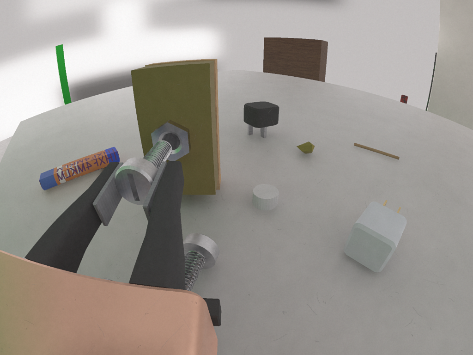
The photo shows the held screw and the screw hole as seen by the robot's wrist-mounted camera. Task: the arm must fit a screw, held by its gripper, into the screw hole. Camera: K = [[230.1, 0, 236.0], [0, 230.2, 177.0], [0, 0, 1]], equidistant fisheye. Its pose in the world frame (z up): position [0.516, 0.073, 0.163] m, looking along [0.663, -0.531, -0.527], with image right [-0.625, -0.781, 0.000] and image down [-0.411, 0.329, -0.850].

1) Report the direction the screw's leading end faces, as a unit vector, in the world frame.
[0.73, -0.68, 0.00]

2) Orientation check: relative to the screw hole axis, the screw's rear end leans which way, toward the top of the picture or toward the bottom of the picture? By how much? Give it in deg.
Up, 0.1°

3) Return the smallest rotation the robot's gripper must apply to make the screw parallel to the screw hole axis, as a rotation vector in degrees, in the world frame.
[0, 0, 4]

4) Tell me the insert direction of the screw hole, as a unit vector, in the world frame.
[0.78, -0.62, 0.00]

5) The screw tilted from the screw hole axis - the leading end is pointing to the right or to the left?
Right

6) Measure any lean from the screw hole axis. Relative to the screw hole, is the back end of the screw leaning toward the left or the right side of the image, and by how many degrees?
Toward the left side, 4.1 degrees
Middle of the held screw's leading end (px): (163, 148)
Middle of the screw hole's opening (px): (170, 142)
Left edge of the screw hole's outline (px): (161, 143)
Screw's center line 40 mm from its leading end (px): (136, 183)
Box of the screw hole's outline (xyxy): [161, 134, 179, 151]
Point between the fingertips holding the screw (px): (145, 172)
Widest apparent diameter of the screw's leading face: 18 px
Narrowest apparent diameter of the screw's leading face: 15 px
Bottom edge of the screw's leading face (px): (165, 156)
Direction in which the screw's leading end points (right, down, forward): [0.07, -0.52, 0.85]
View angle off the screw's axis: 32.6°
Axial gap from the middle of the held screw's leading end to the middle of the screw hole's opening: 8.1 mm
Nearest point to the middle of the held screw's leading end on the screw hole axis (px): (166, 148)
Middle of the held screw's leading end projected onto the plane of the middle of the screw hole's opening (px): (167, 143)
